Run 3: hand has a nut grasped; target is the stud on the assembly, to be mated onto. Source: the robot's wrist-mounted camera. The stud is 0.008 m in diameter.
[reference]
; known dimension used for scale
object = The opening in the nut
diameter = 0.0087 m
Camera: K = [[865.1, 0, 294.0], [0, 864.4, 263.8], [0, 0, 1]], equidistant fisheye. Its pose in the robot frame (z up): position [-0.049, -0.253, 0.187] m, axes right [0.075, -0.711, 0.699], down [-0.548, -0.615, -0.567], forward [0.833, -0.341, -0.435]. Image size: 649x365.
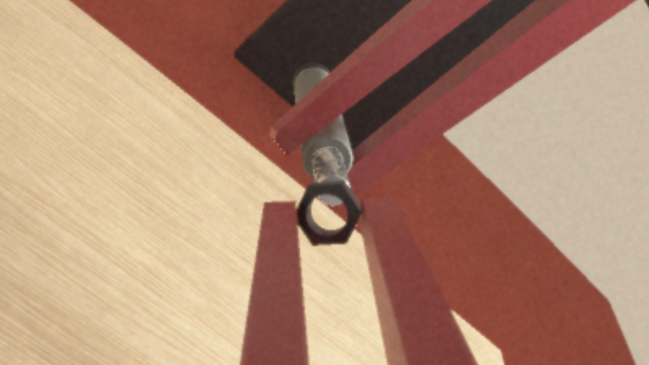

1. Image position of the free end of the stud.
(333, 190)
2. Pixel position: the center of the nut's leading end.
(330, 210)
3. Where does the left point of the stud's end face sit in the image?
(317, 193)
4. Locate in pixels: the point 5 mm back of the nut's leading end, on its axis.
(328, 213)
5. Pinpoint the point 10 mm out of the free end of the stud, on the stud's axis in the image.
(336, 208)
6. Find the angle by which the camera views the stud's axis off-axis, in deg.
23
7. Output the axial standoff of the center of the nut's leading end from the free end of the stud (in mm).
11
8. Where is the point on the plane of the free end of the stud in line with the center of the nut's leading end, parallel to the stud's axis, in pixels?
(327, 190)
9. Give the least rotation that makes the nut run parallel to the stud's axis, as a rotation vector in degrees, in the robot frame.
[3, -3, 18]
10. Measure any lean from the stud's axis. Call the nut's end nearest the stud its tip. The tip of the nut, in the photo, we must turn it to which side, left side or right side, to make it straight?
left
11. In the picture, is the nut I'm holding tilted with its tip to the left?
No
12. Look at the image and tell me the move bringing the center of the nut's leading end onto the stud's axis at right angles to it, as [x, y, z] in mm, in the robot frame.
[0.1, -1.0, 0.9]
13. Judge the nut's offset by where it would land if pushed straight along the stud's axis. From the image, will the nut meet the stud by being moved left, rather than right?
No
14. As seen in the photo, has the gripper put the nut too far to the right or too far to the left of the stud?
It has put it too far to the left.
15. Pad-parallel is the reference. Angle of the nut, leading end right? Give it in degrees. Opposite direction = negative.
11
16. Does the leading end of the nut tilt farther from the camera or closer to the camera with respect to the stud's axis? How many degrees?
17 degrees farther
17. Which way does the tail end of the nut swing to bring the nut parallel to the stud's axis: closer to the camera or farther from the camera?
Farther
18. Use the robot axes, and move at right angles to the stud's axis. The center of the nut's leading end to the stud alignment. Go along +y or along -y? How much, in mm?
1 mm -y
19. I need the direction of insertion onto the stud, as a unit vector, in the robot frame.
[0.99, 0.00, -0.15]
